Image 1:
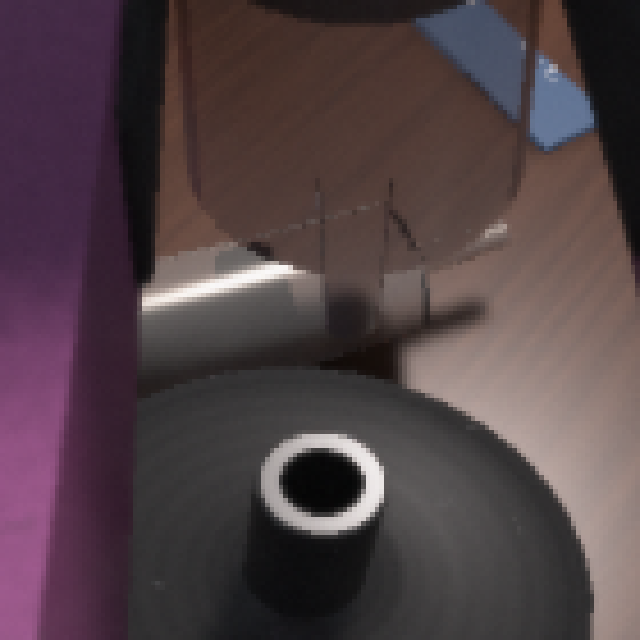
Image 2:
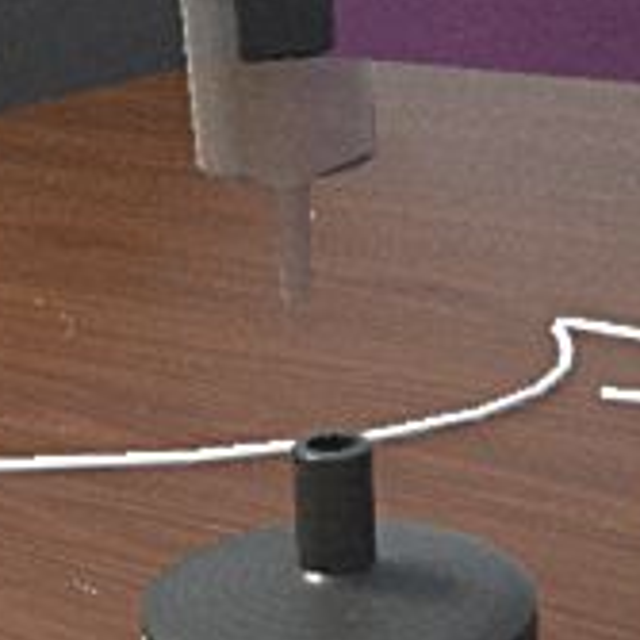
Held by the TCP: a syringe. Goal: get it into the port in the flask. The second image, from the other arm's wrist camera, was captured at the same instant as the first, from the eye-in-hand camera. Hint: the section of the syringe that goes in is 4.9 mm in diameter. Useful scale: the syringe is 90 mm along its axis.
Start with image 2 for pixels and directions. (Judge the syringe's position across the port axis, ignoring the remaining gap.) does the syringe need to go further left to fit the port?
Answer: no
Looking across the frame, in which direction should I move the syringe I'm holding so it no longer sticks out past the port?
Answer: To the right.
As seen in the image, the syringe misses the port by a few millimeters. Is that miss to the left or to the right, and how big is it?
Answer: To the left, 3.3 mm
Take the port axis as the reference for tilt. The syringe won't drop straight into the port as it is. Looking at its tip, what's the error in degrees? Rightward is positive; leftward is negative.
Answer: +2°
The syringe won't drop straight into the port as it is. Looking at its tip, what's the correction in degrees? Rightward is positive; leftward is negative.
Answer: -2°
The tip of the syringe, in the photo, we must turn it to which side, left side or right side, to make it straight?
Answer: left
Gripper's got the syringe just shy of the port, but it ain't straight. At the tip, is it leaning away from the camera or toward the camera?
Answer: Away
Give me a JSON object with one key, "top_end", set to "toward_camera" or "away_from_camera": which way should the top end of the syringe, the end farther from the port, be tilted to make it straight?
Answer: {"top_end": "away_from_camera"}
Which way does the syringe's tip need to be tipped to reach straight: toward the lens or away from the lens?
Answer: Toward the lens, by 5°.
